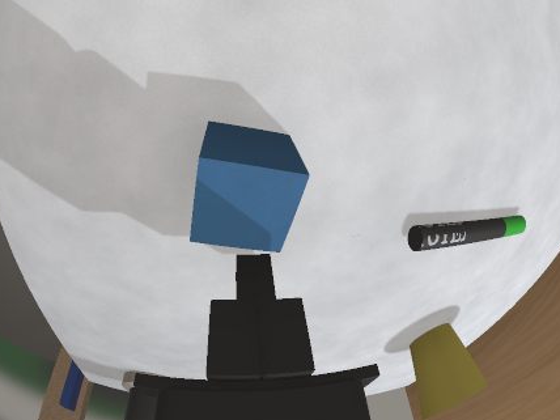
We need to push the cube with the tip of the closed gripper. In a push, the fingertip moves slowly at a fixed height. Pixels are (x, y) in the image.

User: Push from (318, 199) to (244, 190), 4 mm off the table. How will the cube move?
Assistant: It slides, and turns clockwise by about 35° (seen from above).
